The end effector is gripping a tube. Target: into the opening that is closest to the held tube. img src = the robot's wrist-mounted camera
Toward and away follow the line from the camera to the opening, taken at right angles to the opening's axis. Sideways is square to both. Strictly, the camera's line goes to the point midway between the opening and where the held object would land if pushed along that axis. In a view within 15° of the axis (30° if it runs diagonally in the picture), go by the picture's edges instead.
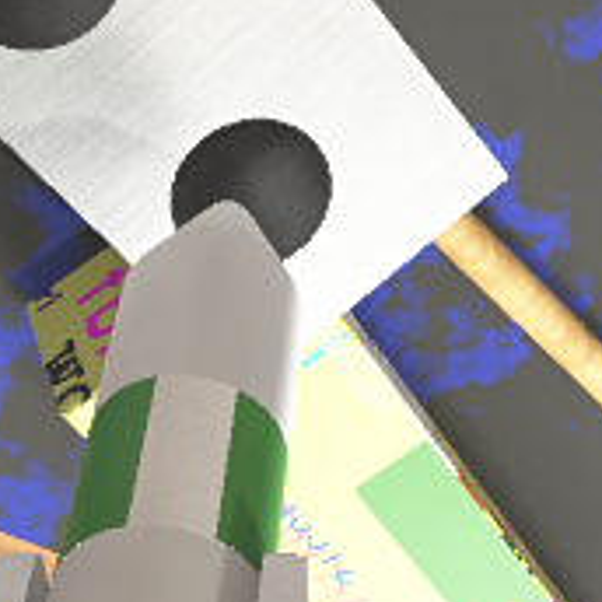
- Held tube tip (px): [228, 219]
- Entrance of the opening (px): [252, 196]
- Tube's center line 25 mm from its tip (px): [206, 349]
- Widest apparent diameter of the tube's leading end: 43 px
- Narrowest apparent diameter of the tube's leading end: 35 px
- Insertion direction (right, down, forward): [-0.35, -0.58, 0.74]
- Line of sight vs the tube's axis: 34 deg
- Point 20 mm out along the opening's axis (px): [297, 273]
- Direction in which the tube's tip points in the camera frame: [0.00, -0.68, 0.74]
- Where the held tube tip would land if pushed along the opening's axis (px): [202, 171]
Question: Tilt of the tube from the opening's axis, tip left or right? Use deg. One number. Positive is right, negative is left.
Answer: 20
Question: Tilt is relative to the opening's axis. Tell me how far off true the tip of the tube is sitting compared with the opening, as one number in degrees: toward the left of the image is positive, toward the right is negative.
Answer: -20°
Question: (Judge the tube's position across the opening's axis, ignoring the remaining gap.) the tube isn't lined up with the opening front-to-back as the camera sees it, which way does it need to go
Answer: back, away from the camera
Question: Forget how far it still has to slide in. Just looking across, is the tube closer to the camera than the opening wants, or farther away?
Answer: closer
